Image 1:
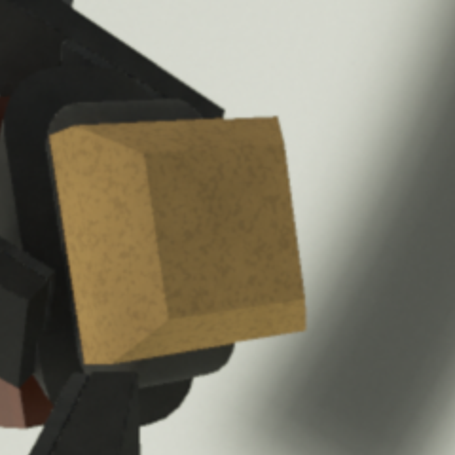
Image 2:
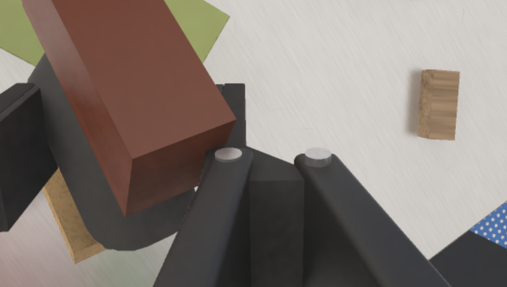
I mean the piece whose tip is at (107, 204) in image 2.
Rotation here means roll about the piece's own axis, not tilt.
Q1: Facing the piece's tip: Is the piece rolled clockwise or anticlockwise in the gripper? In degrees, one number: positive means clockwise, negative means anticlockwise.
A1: 32
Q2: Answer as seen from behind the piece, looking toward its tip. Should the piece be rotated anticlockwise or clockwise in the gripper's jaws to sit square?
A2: Clockwise
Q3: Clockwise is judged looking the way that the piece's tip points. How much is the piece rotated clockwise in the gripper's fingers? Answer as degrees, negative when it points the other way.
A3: -32
